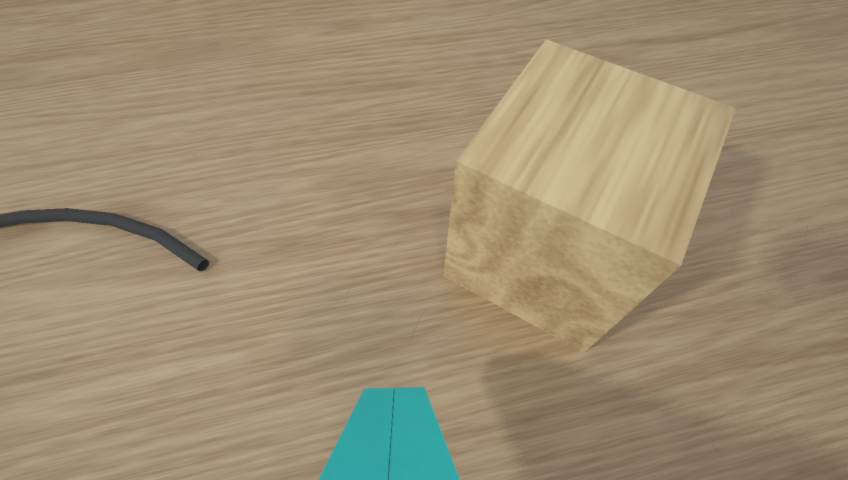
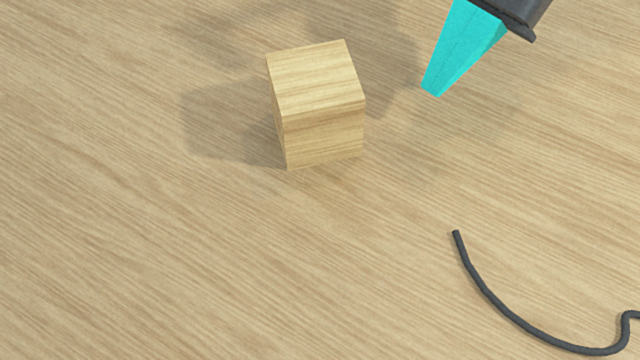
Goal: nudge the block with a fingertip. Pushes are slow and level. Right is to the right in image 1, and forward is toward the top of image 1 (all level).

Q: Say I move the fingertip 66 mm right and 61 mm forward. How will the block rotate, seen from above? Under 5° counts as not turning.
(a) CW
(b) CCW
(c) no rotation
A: b
